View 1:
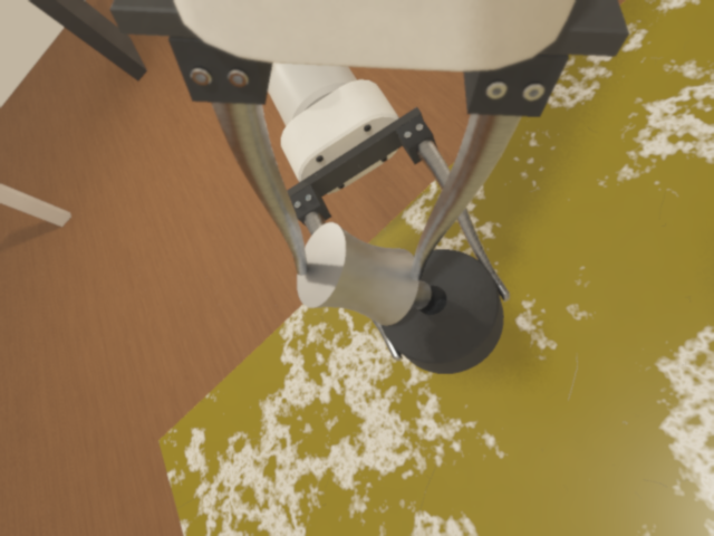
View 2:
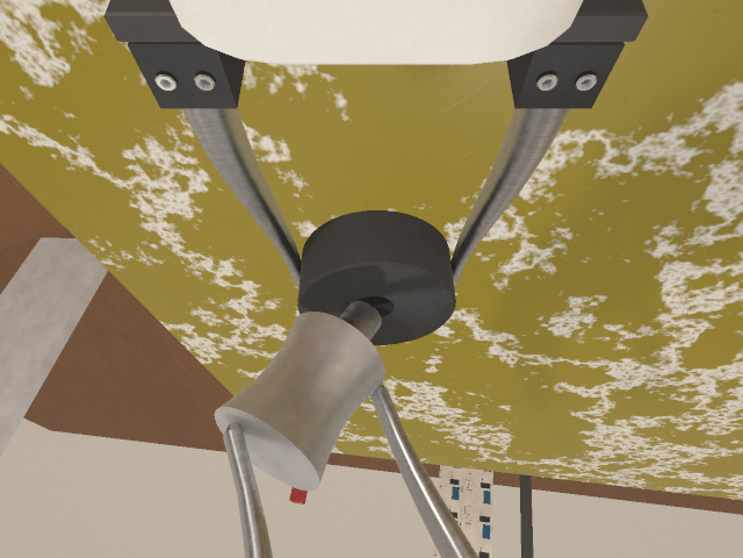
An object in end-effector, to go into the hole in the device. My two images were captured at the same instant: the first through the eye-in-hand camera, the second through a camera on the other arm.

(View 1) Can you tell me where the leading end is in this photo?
(421, 295)
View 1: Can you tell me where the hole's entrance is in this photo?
(431, 300)
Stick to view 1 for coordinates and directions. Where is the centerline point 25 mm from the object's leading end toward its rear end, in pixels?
(383, 284)
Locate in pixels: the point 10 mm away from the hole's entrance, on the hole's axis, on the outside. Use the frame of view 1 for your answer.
(426, 292)
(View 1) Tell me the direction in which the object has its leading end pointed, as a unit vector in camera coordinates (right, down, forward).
[0.79, 0.25, 0.56]
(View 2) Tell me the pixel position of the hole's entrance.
(373, 307)
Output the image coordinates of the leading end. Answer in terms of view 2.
(365, 314)
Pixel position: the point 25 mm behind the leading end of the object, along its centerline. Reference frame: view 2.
(330, 362)
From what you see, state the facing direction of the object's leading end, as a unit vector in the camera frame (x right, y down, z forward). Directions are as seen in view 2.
[0.47, -0.61, 0.64]
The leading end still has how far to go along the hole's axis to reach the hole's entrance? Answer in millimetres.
4.5 mm
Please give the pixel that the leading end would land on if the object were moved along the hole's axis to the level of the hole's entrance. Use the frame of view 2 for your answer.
(365, 304)
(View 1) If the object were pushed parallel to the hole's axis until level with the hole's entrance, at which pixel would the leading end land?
(423, 298)
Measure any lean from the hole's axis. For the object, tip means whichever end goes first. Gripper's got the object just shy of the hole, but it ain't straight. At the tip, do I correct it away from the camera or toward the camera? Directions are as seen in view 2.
Toward
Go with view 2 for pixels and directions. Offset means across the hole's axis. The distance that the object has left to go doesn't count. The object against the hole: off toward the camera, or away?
toward the camera
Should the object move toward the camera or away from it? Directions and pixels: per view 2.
away
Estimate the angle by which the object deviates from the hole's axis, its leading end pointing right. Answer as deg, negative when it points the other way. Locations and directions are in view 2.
29
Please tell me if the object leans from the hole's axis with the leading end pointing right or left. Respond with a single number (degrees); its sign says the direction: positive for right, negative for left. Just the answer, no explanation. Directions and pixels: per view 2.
29
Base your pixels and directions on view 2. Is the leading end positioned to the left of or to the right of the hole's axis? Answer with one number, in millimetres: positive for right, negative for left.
-3.0
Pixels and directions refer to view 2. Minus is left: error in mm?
-3.0 mm
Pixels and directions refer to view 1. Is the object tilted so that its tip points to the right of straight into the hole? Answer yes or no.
yes
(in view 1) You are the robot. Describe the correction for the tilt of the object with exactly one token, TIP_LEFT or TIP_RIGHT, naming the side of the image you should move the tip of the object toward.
TIP_LEFT
